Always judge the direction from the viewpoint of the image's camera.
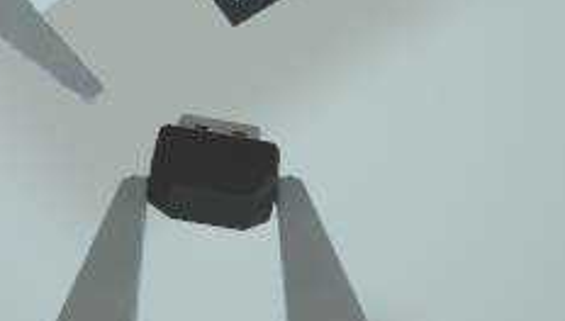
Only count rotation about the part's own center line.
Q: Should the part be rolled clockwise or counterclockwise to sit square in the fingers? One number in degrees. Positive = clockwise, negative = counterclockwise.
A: -9
